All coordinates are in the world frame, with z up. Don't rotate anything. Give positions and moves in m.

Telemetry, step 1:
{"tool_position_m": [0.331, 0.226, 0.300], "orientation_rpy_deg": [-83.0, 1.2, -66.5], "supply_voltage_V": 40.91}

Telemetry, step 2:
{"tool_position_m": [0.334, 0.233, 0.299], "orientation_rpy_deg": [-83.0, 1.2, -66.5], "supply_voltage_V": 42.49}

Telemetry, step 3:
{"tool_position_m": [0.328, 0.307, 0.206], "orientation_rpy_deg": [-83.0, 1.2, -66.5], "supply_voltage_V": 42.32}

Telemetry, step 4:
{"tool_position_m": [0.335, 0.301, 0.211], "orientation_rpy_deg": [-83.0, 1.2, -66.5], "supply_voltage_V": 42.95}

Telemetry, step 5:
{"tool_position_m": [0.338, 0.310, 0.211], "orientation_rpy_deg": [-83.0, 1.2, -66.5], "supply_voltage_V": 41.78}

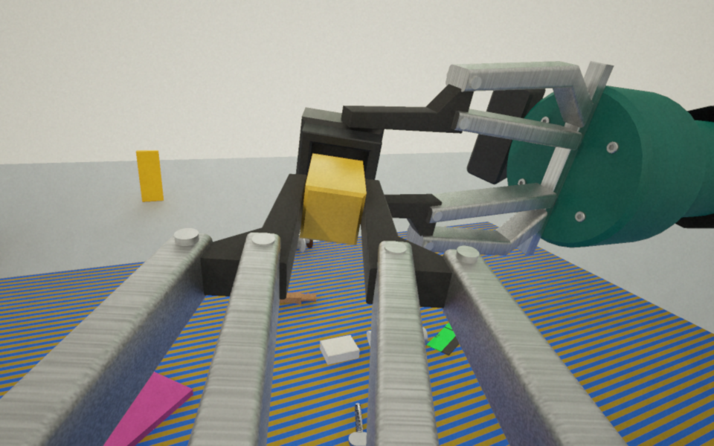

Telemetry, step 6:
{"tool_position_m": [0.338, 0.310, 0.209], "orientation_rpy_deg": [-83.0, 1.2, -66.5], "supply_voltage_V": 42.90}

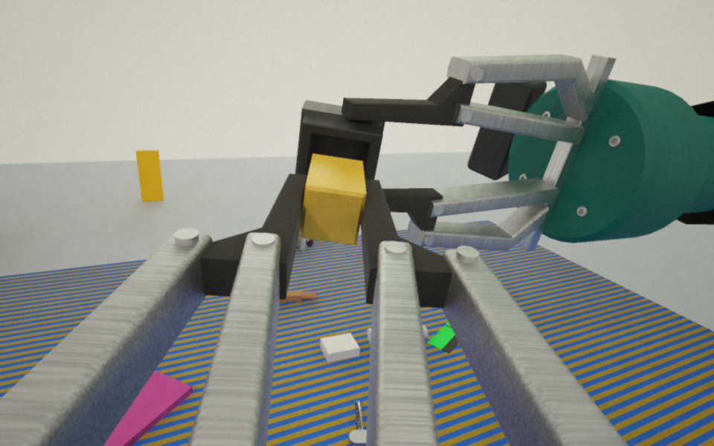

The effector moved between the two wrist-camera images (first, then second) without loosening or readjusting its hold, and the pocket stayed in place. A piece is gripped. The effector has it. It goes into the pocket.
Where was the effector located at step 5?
[0.338, 0.310, 0.211]
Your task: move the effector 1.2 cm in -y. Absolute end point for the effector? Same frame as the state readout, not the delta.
[0.338, 0.298, 0.209]
